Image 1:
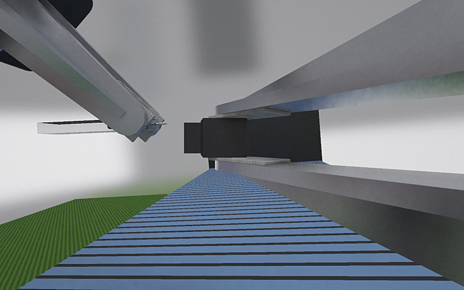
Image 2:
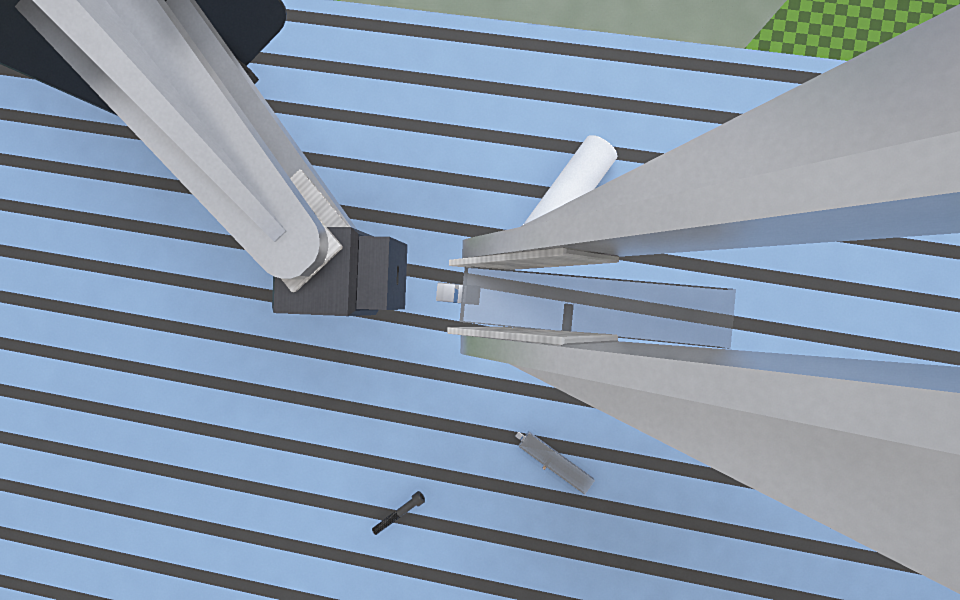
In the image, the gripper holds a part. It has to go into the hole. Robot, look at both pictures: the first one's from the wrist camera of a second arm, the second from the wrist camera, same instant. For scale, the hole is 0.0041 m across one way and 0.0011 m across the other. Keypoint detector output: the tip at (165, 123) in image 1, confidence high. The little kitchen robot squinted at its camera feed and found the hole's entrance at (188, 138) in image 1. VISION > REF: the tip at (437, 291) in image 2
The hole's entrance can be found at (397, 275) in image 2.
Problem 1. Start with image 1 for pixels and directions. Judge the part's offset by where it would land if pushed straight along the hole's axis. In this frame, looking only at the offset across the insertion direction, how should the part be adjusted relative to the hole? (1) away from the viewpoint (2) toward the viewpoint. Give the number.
2

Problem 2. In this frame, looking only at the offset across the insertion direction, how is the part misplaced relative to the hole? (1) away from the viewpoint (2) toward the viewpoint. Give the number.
1

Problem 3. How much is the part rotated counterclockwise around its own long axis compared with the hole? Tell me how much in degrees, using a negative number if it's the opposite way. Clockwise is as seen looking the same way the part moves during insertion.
0.0

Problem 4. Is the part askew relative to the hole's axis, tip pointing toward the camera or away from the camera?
toward

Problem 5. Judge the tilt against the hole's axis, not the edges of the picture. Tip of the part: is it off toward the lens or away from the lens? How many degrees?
Toward the lens, 3.2°

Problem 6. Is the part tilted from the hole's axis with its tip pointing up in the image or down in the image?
up

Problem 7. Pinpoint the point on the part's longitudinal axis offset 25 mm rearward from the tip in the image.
(108, 126)

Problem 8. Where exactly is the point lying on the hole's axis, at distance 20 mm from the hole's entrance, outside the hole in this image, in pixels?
(138, 138)

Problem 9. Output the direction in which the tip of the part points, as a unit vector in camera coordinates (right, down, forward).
[1.00, -0.04, -0.08]

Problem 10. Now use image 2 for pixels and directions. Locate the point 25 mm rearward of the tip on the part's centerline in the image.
(570, 304)

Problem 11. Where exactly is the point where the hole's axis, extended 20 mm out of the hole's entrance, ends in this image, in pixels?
(493, 277)

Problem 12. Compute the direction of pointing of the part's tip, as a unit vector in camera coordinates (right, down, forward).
[-0.99, -0.09, 0.12]

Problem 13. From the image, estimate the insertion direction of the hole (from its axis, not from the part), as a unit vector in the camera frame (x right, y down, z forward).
[-0.99, -0.03, 0.16]

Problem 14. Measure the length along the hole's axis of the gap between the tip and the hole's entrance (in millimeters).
10.0 mm

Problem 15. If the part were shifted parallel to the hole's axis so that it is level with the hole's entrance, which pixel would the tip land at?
(386, 290)

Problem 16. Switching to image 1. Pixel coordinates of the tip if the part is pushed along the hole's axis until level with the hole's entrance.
(189, 123)

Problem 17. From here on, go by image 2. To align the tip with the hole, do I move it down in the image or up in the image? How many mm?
up, 3.0 mm

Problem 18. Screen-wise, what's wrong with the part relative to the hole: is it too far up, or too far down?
It's too far down on the screen.
